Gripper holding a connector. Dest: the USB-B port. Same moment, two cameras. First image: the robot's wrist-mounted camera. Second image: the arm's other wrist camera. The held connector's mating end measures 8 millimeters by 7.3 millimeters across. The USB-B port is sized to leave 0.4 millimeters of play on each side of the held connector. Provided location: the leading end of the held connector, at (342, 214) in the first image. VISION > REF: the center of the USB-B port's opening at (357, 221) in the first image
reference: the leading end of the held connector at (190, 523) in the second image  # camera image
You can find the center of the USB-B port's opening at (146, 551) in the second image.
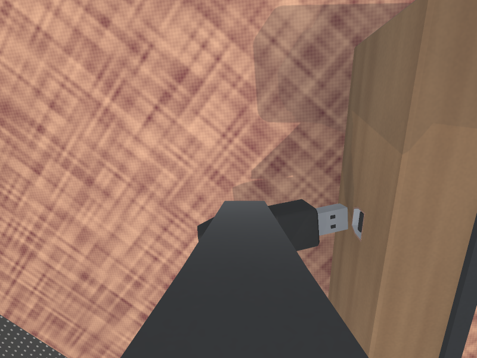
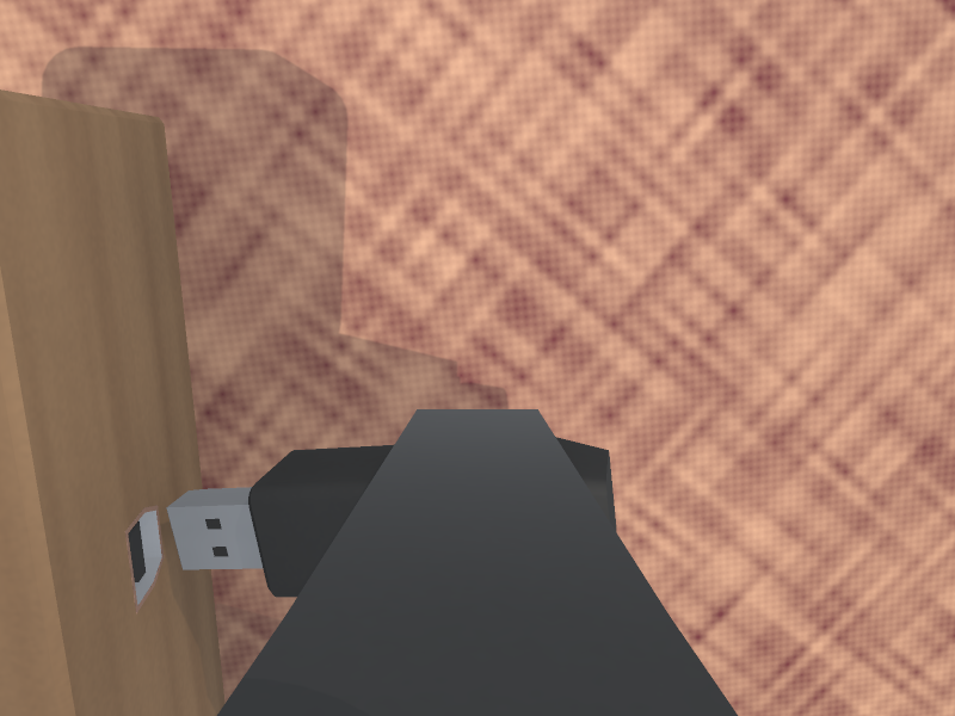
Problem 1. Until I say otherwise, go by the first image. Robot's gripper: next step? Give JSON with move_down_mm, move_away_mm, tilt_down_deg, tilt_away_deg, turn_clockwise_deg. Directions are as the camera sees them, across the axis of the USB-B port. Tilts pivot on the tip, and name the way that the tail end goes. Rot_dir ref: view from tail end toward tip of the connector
{"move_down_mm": 2.3, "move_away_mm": -5.8, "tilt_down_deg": -13, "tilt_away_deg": 11, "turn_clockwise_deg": 0}
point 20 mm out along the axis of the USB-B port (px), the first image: (295, 220)
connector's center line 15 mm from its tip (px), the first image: (302, 223)
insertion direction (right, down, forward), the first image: [1.00, 0.02, -0.07]
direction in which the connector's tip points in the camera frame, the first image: [0.97, -0.18, 0.16]
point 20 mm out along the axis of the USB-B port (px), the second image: (327, 545)
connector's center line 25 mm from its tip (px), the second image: (386, 517)
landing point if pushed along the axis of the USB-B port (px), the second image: (165, 524)
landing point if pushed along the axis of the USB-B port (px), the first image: (350, 214)
